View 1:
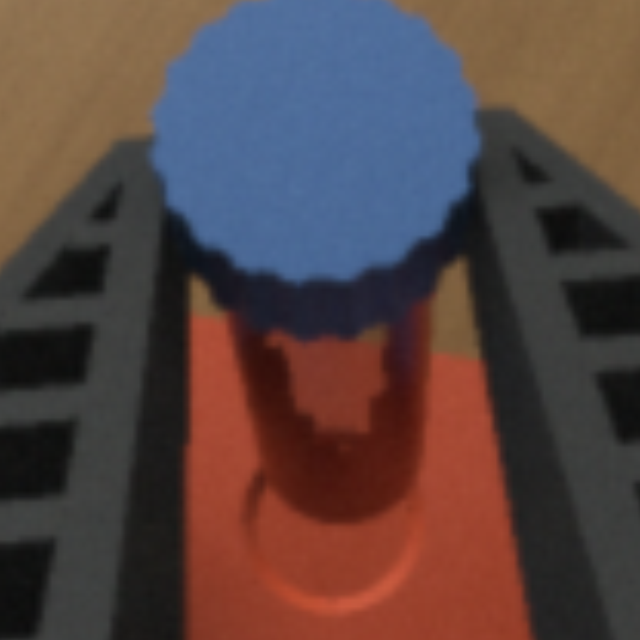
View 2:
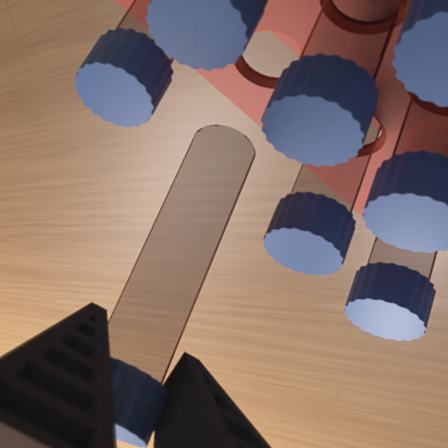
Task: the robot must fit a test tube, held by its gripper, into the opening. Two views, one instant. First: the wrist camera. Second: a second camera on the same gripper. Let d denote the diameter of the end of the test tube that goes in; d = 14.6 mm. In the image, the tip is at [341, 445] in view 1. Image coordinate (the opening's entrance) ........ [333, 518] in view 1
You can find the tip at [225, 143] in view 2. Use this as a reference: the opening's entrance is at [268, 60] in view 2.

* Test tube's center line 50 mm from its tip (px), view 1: [325, 248]
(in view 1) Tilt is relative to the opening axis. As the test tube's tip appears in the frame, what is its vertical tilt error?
Tip tilted down
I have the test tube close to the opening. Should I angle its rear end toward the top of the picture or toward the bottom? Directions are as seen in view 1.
Bottom
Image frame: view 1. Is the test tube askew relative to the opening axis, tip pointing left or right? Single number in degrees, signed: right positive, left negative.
3
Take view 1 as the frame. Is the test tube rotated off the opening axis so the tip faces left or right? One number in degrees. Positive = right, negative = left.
3
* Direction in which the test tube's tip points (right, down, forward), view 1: [-0.02, 0.44, 0.90]
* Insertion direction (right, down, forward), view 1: [-0.06, 0.40, 0.92]
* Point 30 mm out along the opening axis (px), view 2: [225, 149]
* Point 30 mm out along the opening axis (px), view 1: [341, 458]
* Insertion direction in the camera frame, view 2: [0.45, -0.78, 0.43]
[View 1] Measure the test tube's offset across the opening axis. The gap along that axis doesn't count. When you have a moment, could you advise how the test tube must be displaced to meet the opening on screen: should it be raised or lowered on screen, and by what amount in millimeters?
Lowered, 1.7 mm
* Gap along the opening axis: 27.2 mm
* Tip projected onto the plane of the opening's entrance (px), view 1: [334, 501]
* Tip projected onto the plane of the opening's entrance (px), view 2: [264, 64]
